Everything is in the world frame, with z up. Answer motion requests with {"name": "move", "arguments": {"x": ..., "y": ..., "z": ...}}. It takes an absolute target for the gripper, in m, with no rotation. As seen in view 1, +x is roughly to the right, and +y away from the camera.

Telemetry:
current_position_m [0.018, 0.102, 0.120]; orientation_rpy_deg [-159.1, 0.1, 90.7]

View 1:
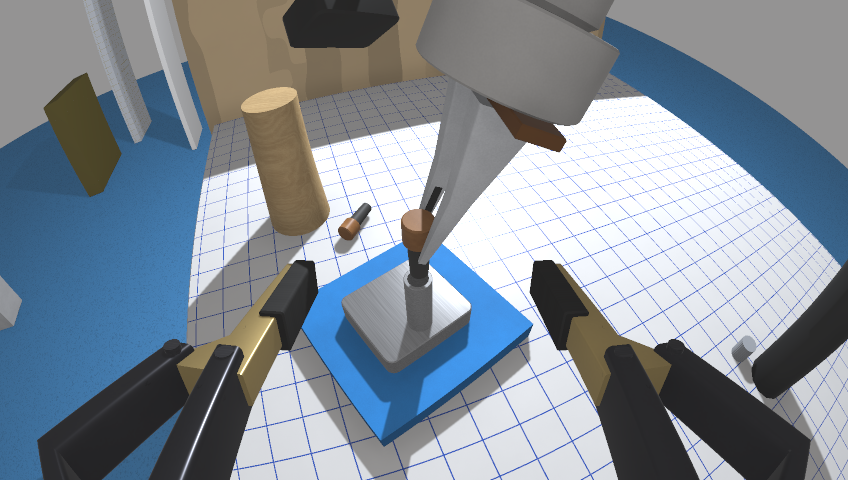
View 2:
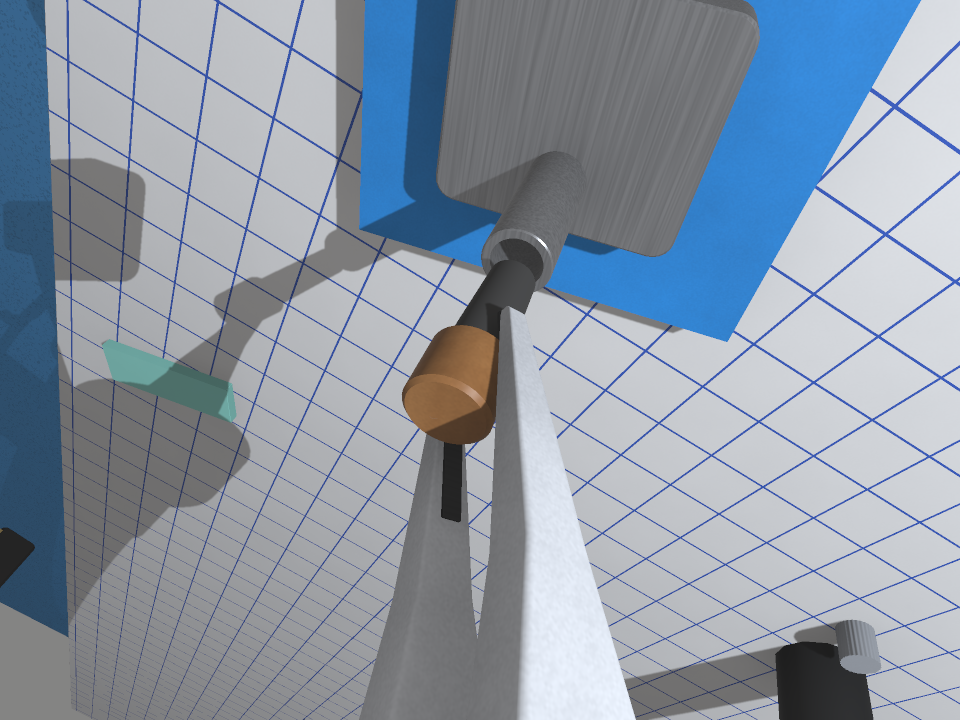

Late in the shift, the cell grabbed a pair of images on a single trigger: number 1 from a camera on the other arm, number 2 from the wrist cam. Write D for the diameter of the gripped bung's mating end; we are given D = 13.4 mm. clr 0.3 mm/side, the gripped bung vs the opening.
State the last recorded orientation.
[-159.1, 0.1, 90.7]
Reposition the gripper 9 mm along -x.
{"name": "move", "arguments": {"x": 0.009, "y": 0.102, "z": 0.120}}
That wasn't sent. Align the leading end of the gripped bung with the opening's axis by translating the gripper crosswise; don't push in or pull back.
{"name": "move", "arguments": {"x": 0.017, "y": 0.102, "z": 0.120}}
